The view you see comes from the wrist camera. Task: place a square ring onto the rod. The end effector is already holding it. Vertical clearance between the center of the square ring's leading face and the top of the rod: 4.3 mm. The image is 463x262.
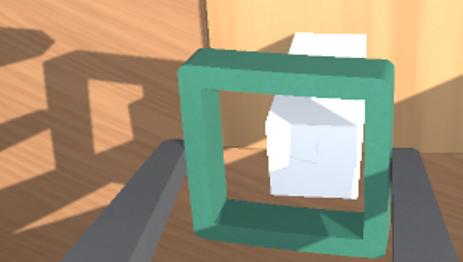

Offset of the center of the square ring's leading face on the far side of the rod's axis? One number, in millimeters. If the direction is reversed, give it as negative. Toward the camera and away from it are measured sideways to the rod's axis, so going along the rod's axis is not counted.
-6

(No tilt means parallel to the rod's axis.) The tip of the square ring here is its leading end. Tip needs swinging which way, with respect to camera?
Toward the camera.

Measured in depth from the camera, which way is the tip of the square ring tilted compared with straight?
Away from the camera

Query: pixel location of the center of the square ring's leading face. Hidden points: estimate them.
[294, 144]

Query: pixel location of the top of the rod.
[312, 162]

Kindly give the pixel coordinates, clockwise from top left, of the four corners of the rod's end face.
[265, 123], [356, 126], [357, 198], [271, 194]

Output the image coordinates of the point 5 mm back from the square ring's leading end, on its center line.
[288, 157]

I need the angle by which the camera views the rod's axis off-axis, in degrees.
36°

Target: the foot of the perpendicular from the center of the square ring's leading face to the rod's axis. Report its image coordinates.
[309, 175]

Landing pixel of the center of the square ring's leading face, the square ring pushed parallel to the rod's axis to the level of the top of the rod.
[297, 131]

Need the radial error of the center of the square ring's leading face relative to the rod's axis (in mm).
7 mm
